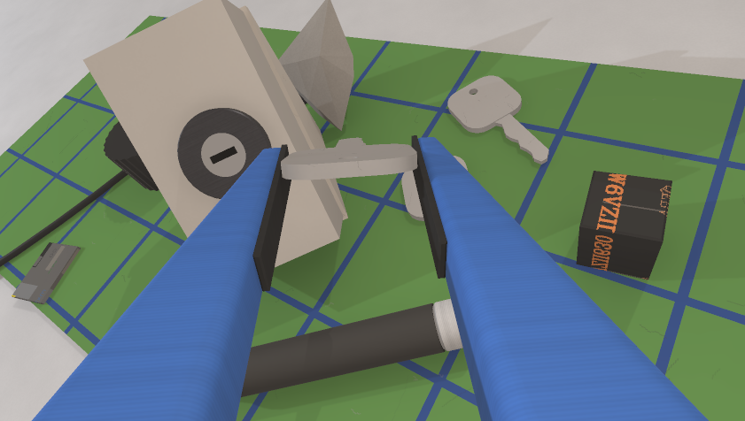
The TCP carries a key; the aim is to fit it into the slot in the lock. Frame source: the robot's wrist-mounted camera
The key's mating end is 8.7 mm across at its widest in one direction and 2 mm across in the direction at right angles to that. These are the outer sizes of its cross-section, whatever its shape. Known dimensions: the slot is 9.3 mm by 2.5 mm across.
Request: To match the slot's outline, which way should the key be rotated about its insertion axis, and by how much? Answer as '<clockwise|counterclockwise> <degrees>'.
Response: counterclockwise 21
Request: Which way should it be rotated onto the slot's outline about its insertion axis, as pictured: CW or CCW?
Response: CCW
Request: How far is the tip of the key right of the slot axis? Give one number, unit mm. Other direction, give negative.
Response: +44
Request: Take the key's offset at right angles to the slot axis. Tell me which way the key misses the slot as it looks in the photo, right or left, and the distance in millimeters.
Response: Right, 44 millimeters
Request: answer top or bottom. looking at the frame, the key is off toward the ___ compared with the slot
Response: top
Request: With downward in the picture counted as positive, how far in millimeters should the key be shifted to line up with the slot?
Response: +5 mm
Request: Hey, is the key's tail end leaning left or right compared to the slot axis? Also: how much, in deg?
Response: 0 deg
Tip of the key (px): (353, 141)
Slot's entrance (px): (223, 155)
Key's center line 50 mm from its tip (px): (349, 163)
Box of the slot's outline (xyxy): [209, 145, 237, 164]
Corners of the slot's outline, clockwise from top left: (209, 157), (234, 145), (237, 152), (213, 164)
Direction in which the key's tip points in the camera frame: [-0.03, -0.24, 0.97]
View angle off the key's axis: 5 deg
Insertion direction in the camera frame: [-0.03, -0.24, 0.97]
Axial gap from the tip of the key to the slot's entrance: 10 mm
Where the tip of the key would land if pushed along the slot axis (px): (354, 138)
